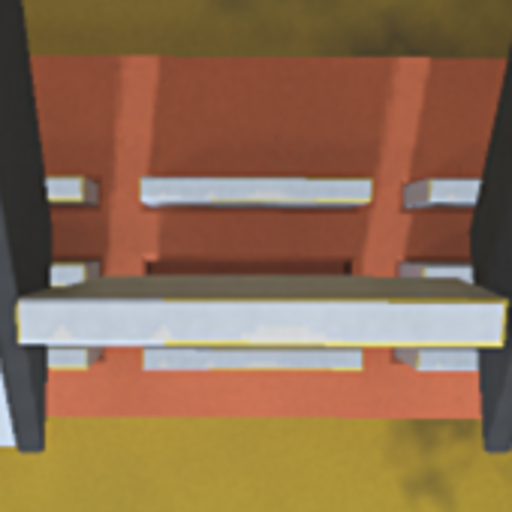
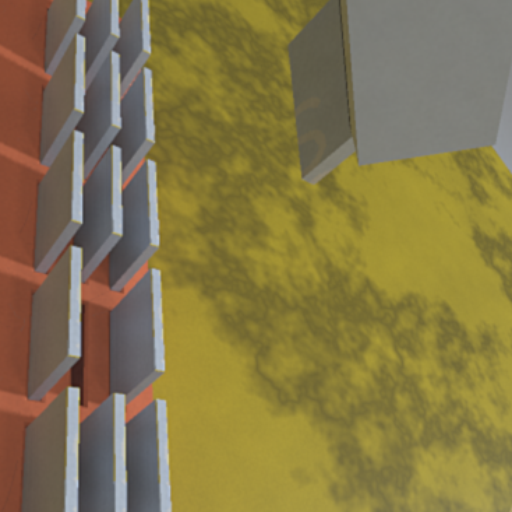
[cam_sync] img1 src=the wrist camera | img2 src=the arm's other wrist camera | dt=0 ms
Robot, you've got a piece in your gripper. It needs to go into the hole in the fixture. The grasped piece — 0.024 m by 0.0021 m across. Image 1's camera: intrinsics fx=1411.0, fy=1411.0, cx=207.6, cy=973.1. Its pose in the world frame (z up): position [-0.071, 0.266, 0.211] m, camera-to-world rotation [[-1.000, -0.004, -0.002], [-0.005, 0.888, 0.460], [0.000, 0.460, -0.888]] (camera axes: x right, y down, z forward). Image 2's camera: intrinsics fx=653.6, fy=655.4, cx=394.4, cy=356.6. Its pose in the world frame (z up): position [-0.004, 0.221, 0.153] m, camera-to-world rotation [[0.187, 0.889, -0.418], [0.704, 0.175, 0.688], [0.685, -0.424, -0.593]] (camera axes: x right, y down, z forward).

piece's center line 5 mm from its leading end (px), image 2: (322, 91)
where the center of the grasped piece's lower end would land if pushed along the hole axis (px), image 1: (249, 271)
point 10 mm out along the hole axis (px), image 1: (252, 274)
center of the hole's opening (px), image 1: (249, 272)
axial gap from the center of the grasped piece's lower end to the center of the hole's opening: 78.4 mm
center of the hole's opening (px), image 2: (79, 351)
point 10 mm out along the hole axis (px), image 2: (98, 330)

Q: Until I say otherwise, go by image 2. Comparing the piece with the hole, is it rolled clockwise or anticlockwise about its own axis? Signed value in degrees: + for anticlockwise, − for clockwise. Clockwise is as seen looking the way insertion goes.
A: 0.3
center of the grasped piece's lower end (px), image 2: (299, 112)
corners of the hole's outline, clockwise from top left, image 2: (73, 300), (85, 303), (84, 405), (71, 403)
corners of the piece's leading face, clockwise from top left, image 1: (105, 275), (455, 276), (453, 310), (106, 309)

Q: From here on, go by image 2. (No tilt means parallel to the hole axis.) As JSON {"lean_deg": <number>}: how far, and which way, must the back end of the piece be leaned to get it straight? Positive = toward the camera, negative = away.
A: {"lean_deg": -3.2}

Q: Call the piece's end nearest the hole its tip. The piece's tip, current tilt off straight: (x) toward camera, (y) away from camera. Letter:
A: y
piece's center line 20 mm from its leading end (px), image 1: (267, 308)

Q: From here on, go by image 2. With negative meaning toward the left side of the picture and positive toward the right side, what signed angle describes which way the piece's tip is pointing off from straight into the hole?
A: -3.0°

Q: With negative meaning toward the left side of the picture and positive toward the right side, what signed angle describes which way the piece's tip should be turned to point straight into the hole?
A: +3.0°
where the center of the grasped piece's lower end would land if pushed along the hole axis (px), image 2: (78, 351)
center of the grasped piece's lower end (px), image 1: (278, 293)

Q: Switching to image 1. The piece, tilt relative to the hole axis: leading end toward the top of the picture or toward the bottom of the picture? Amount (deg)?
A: 0.7° up
